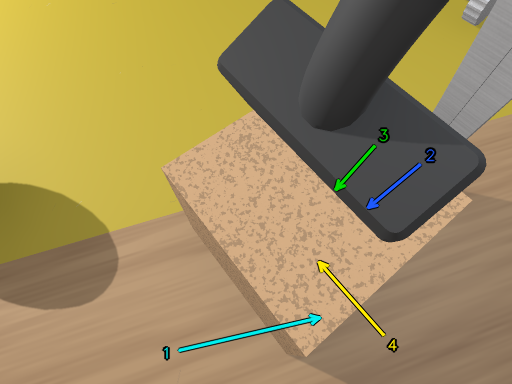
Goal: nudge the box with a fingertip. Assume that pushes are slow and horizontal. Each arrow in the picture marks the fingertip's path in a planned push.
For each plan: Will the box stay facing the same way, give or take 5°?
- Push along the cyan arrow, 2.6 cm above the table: No.
